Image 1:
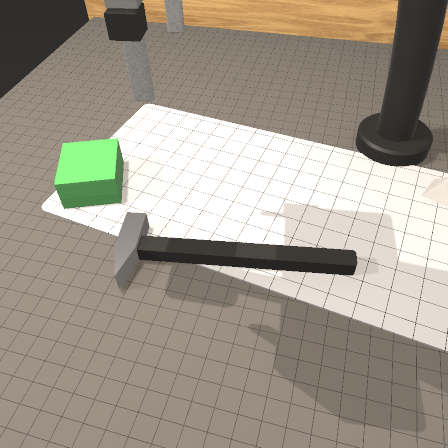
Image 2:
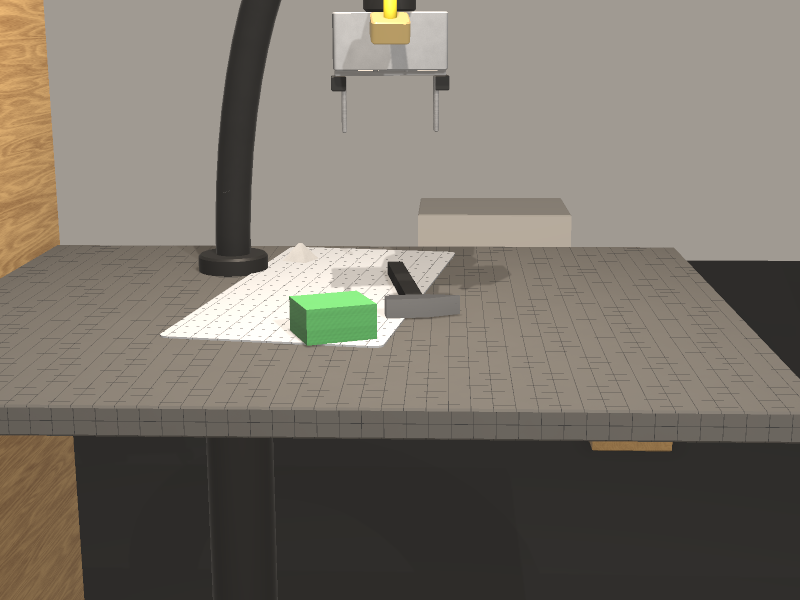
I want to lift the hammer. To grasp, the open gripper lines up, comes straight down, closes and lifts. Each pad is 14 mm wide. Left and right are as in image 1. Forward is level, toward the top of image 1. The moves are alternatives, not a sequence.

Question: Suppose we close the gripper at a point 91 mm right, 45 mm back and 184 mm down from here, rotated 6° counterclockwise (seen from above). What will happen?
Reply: It swings in the fingers, since they grip too far from its center of mass.

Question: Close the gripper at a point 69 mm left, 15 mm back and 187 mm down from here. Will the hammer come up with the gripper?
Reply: No

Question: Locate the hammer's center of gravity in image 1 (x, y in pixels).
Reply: (146, 244)

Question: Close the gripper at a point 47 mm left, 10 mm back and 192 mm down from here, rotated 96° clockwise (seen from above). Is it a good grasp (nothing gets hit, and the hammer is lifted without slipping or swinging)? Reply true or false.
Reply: false

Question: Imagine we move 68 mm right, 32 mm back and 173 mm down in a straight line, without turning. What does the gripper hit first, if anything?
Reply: Nothing

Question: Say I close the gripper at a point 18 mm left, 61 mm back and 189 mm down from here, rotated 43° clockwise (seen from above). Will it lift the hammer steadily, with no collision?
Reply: No

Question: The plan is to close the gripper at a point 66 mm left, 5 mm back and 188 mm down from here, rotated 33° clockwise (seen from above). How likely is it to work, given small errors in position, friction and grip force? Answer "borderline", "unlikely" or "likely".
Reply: borderline

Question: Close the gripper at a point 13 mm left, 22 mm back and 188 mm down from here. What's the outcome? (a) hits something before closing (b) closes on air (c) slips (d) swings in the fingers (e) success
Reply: e

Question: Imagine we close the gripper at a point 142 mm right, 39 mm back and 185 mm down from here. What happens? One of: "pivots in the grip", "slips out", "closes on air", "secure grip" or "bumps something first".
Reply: pivots in the grip
